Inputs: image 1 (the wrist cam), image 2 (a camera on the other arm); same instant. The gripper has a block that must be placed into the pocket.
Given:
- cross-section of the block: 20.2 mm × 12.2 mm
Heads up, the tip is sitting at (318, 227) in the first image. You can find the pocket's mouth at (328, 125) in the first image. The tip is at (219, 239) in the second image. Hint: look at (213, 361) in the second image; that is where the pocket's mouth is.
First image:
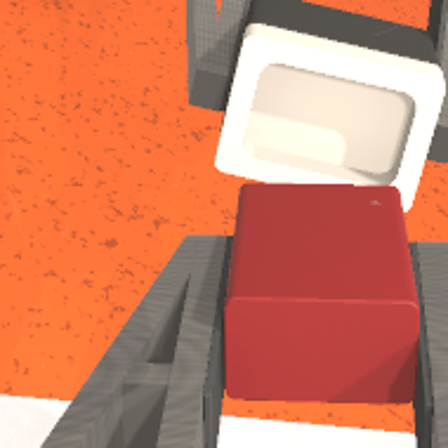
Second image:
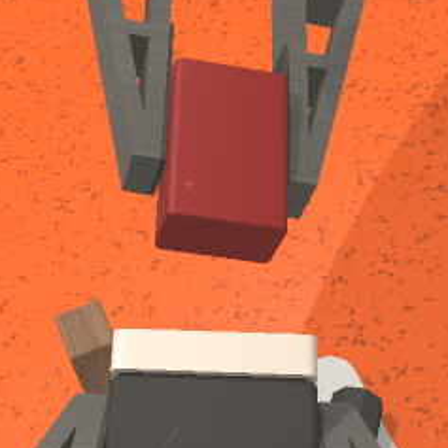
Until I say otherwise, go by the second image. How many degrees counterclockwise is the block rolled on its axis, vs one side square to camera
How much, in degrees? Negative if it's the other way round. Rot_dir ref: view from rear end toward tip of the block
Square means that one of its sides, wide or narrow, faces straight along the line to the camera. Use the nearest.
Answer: 13

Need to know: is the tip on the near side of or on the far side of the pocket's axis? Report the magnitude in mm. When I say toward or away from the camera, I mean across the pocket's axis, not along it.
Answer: Far side, 5 mm

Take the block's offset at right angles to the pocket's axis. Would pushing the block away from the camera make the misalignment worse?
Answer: Yes

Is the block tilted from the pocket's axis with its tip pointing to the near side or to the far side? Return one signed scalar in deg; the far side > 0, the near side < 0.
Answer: 0

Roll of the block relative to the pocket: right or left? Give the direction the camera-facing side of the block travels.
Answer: Right
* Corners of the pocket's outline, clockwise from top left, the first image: (262, 59), (420, 95), (393, 190), (239, 155)
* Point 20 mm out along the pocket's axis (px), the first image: (331, 179)
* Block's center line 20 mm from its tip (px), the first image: (320, 301)
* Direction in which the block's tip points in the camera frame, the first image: [0.06, -0.33, 0.94]
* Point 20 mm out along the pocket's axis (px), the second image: (217, 246)
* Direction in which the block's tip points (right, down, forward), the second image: [-0.05, 0.89, -0.45]
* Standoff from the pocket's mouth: 24 mm
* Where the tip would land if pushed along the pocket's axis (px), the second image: (215, 374)
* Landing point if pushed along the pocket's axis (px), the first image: (317, 158)

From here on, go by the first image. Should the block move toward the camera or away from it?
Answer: toward
